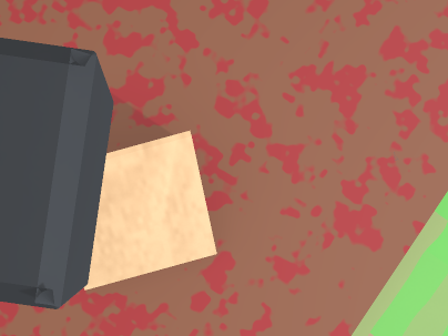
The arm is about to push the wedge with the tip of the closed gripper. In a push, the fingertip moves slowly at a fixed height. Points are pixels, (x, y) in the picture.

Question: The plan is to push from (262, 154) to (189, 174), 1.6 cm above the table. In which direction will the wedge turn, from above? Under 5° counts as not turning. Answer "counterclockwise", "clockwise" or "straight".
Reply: straight
